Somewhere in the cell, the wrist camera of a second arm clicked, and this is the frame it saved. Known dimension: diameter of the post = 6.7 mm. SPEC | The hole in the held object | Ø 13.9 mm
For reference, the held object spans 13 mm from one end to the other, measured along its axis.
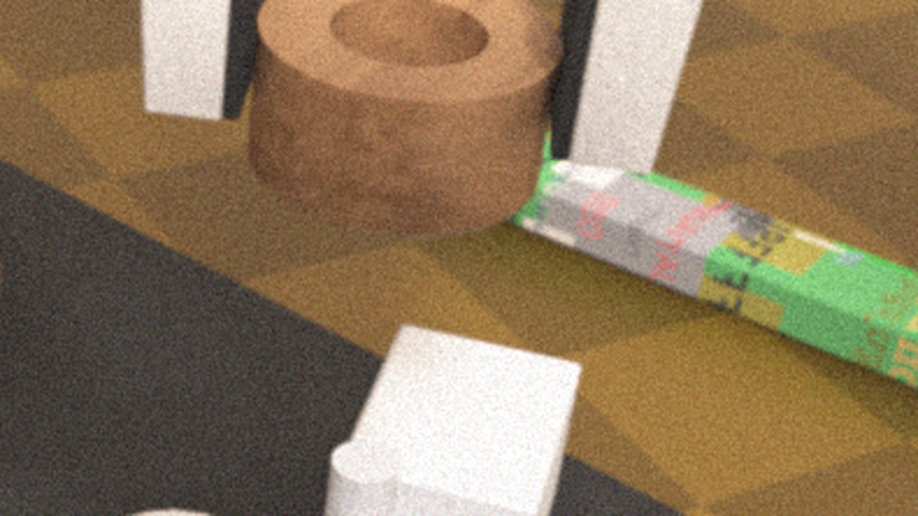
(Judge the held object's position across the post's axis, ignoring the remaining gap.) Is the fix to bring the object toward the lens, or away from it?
Toward the lens, 1 mm.
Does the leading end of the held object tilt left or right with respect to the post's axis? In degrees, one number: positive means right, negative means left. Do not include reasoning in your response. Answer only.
0.0
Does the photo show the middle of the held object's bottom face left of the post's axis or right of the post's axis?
Left
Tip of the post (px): (366, 461)
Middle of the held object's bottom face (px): (391, 161)
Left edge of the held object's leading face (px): (247, 144)
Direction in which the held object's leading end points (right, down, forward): [-0.03, 0.83, 0.56]
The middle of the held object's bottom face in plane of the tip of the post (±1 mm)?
No
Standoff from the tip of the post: 33 mm
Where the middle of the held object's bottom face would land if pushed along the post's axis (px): (353, 452)
